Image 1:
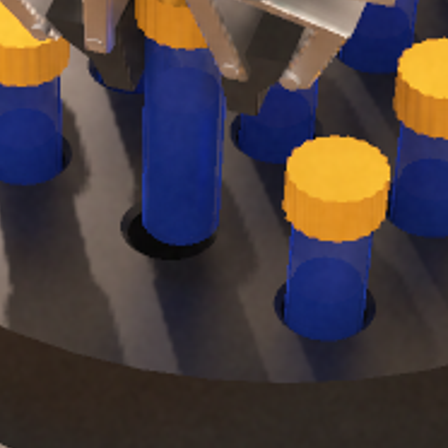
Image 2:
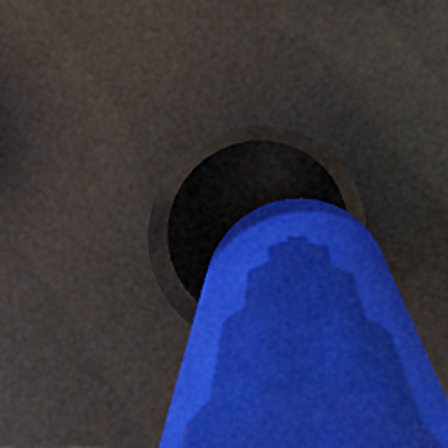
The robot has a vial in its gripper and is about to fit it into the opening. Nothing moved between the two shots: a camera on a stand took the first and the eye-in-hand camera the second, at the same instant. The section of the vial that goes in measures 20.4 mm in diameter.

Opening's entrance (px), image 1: [169, 227]
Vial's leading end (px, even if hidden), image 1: [180, 220]
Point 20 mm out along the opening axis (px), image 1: [171, 169]
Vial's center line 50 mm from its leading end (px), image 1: [185, 75]
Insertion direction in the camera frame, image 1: [0.02, 0.67, 0.74]
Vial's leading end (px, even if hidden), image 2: [297, 287]
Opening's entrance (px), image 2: [258, 234]
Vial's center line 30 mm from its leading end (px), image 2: [306, 411]
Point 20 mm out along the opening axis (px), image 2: [249, 274]
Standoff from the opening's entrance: 7.7 mm
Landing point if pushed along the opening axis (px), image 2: [297, 271]
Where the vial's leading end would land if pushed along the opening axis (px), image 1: [179, 242]
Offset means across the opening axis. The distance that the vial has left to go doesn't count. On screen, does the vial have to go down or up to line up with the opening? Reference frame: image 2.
Up
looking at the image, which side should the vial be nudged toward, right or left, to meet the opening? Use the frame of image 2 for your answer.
left
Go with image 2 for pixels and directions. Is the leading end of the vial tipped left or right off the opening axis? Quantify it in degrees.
Left, 1 degree
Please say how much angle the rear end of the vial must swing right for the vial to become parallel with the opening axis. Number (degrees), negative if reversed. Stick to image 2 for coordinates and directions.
-1
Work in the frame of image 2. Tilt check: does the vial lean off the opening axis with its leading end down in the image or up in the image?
Up
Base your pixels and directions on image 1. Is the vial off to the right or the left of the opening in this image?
The right
